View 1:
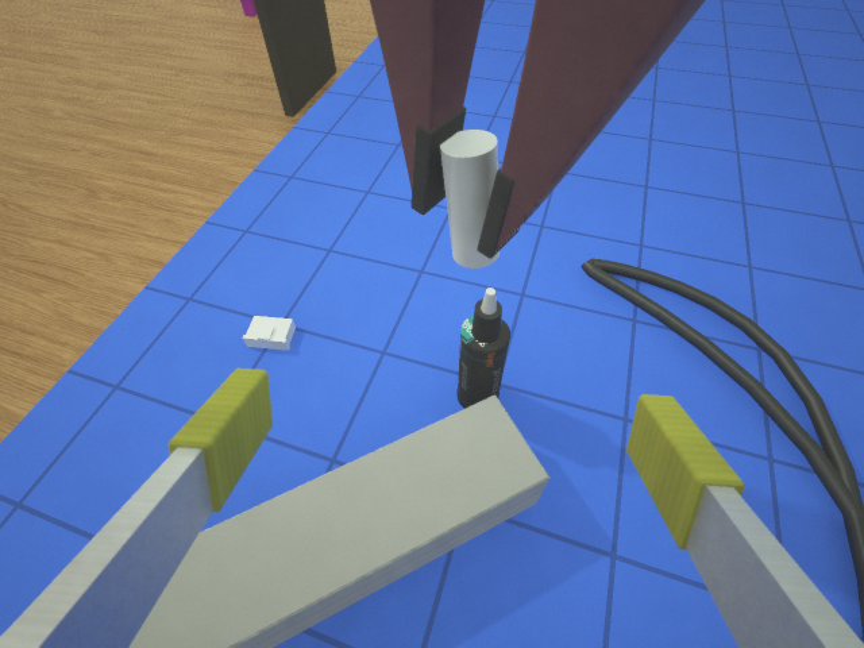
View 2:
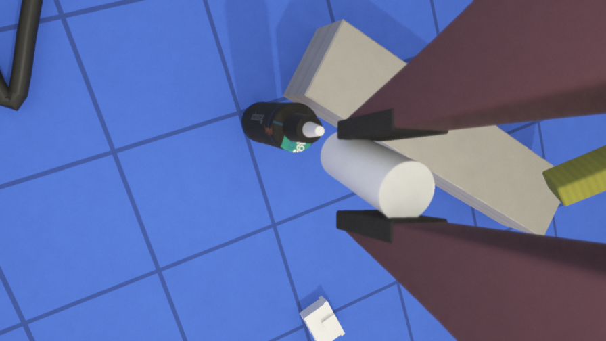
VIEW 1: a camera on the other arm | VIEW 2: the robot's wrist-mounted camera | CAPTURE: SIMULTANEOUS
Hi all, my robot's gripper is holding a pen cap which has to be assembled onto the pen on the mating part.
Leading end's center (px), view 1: [476, 253]
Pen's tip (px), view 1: [490, 291]
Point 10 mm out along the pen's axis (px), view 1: [493, 270]
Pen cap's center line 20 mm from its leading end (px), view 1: [472, 197]
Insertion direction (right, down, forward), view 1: [0.03, 0.61, 0.79]
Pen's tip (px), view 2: [319, 131]
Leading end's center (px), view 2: [342, 154]
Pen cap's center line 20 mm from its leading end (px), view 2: [374, 172]
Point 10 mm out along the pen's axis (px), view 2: [332, 132]
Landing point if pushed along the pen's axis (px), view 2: [323, 149]
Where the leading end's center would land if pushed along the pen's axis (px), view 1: [473, 286]
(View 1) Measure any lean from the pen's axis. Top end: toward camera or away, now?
away
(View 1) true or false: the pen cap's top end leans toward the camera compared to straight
false
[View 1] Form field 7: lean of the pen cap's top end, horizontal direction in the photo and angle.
Left, 6.7°
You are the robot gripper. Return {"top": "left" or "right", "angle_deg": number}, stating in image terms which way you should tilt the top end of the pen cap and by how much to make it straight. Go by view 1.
{"top": "right", "angle_deg": 6.7}
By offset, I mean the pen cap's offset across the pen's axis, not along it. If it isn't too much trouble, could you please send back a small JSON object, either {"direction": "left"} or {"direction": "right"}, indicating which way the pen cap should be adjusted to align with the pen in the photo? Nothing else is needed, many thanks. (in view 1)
{"direction": "right"}
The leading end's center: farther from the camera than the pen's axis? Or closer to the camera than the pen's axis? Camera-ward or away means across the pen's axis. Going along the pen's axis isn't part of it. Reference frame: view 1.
Farther
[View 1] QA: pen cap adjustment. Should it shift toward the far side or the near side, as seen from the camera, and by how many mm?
Near side, 1.6 mm
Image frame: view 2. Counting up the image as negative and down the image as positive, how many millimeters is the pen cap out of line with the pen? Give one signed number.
+5.6 mm
